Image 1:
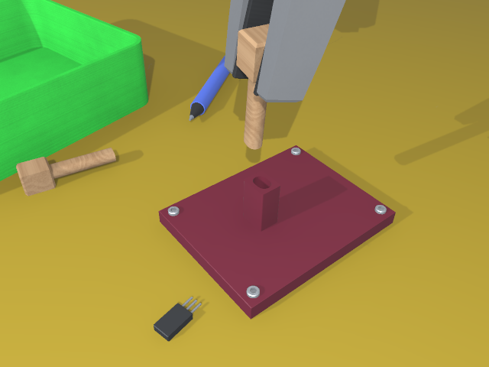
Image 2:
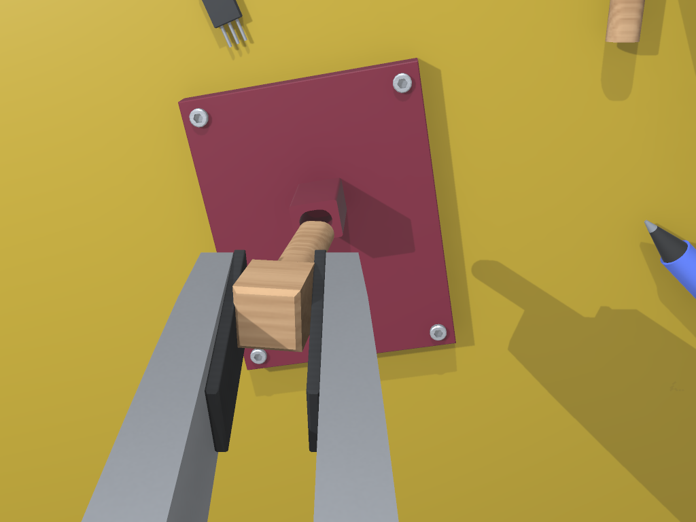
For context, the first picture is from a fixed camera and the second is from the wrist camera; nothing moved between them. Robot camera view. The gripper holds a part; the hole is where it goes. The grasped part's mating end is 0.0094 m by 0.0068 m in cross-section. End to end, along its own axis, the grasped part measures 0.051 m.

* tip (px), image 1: [252, 142]
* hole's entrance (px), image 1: [262, 182]
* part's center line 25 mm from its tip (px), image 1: [257, 94]
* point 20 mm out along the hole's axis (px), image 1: [264, 147]
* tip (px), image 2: [316, 233]
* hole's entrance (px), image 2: [315, 221]
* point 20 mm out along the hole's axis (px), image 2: [309, 246]
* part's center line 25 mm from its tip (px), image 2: [295, 270]
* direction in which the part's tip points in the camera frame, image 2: [0.15, -0.37, 0.92]
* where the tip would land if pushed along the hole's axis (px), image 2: [323, 206]
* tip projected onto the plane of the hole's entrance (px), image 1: [251, 182]
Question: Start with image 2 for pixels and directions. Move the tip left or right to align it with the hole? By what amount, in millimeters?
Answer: 0.9 mm left
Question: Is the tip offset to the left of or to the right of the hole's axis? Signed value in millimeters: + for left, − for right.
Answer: -0.9
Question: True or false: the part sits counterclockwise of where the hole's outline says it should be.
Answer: False.
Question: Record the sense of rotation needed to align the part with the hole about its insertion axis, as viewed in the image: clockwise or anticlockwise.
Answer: anticlockwise
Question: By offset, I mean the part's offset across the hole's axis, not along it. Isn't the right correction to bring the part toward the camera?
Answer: No
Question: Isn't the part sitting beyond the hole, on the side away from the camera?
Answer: No
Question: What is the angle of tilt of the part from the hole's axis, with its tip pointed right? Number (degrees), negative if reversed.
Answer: +5
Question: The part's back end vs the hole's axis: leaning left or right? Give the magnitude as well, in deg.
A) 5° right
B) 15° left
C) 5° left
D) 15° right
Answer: C
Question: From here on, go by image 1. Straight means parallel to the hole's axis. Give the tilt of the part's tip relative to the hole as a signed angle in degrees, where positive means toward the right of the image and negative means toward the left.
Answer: -3°
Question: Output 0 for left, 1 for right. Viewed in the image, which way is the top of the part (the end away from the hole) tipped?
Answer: 1
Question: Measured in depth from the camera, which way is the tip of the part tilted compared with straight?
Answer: Away from the camera
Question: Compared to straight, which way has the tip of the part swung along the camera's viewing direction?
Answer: Away from the camera
